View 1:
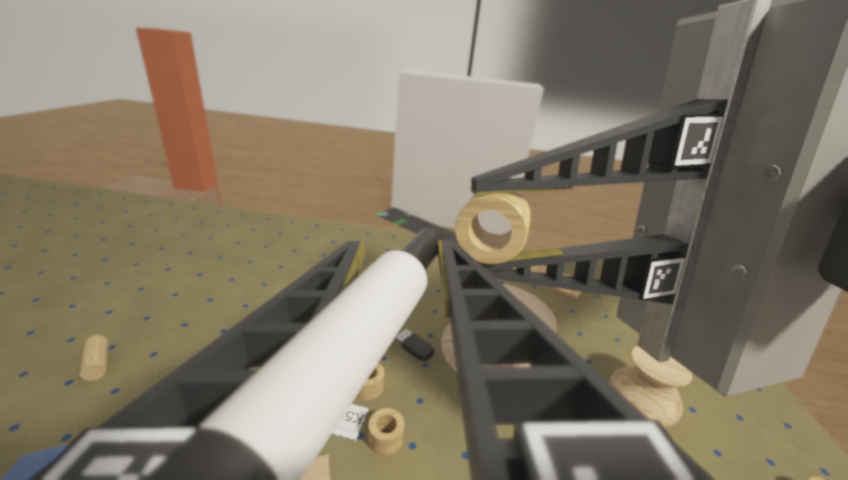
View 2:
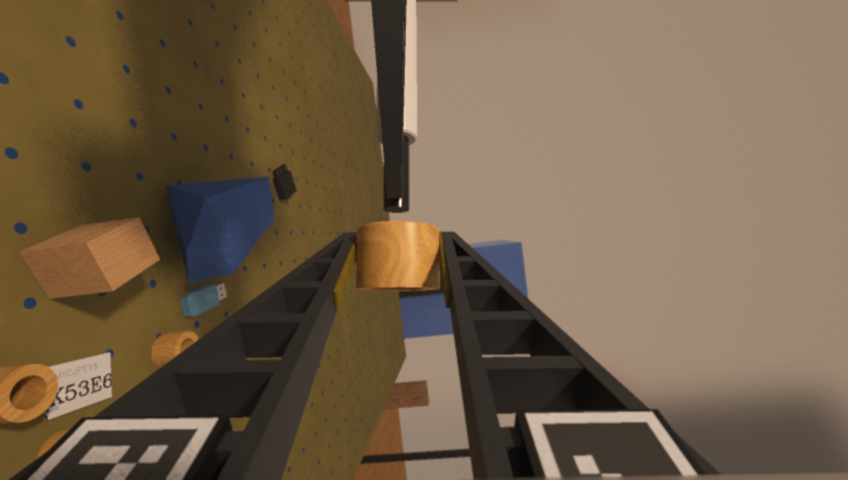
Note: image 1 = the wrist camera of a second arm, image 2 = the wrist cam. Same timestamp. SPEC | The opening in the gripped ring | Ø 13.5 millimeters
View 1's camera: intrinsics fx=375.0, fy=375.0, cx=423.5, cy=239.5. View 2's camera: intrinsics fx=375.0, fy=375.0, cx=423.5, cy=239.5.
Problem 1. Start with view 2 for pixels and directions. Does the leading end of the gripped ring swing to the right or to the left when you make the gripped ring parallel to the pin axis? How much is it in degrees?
0°
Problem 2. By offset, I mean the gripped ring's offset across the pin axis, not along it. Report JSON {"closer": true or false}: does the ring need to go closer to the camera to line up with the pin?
{"closer": false}
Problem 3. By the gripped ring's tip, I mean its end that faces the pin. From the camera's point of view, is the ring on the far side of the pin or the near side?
The near side
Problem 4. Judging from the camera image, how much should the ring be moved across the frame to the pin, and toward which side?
0.6 mm toward the left
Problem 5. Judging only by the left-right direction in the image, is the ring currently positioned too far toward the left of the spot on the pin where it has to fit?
No
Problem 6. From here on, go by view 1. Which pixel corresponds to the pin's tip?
(429, 241)
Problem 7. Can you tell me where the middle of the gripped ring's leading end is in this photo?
(489, 231)
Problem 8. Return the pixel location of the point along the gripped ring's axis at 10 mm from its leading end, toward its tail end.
(494, 221)
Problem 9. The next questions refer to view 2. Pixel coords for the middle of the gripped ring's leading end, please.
(398, 229)
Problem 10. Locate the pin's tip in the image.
(396, 209)
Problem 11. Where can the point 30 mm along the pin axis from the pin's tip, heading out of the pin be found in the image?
(396, 302)
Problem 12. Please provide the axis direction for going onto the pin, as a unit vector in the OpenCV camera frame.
[-0.01, -0.98, 0.18]
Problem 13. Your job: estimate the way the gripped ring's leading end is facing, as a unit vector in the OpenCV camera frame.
[-0.01, -0.98, 0.18]
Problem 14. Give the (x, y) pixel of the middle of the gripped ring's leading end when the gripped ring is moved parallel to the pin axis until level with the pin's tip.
(398, 194)
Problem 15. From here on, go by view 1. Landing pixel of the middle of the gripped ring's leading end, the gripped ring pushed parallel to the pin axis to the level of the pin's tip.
(484, 242)
